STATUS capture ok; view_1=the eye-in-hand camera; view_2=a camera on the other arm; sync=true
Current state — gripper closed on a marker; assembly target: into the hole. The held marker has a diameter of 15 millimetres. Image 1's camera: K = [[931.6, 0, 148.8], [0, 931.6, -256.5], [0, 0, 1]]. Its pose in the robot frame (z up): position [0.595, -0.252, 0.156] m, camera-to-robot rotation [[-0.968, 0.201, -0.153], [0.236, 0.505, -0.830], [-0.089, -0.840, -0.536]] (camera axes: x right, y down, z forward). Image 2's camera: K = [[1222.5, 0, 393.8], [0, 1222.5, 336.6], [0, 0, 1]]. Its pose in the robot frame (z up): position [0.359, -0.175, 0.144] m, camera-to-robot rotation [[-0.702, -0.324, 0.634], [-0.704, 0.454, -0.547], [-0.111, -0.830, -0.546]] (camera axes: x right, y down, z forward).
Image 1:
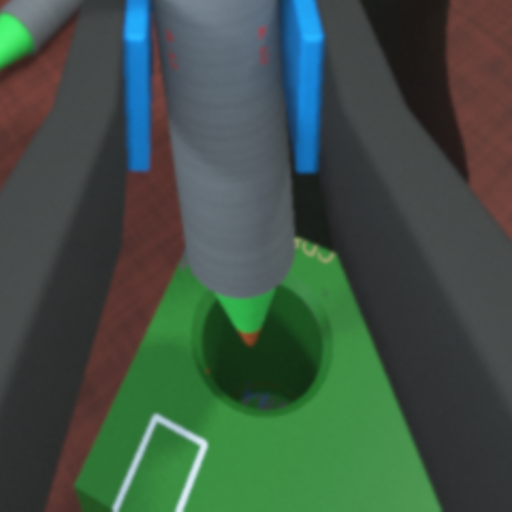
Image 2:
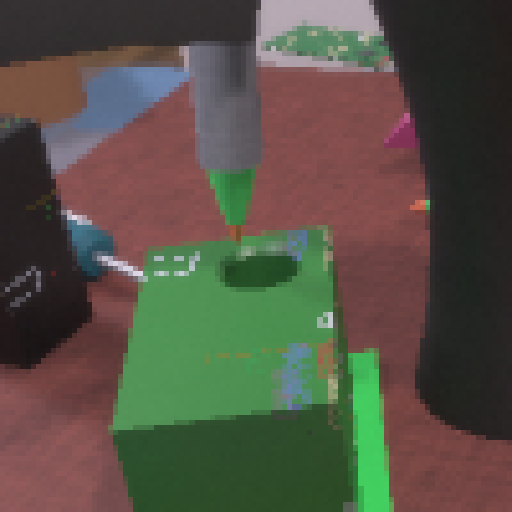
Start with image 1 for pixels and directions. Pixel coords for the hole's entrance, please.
(261, 336)
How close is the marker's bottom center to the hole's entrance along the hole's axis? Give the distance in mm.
7.5 mm
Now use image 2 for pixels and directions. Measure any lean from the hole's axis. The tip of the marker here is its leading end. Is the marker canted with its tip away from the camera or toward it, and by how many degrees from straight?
Tip toward the camera, 4°
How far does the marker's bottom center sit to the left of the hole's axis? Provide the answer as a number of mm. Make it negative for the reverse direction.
4.3
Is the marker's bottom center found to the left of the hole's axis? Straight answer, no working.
yes
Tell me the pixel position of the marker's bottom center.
(237, 241)
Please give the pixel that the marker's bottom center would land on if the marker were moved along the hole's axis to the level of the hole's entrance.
(243, 268)
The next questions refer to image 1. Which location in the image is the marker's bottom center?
(250, 340)
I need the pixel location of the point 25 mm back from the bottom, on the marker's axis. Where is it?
(238, 223)
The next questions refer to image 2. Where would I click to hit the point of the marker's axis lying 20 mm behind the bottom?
(231, 161)
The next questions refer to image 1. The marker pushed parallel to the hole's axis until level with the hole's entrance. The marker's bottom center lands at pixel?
(251, 364)
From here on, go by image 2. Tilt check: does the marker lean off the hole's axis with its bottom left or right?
left
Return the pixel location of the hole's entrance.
(260, 266)
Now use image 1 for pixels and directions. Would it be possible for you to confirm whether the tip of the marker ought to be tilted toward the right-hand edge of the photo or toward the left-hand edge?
It ought to be tilted toward the left-hand edge.
